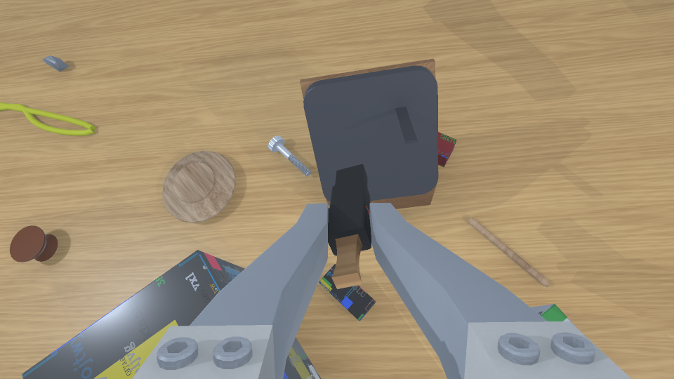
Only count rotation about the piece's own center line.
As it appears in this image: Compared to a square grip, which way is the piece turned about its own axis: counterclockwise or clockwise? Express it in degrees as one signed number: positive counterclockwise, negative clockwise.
18
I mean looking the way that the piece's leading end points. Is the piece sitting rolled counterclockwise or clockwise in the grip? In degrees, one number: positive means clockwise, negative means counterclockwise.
-18
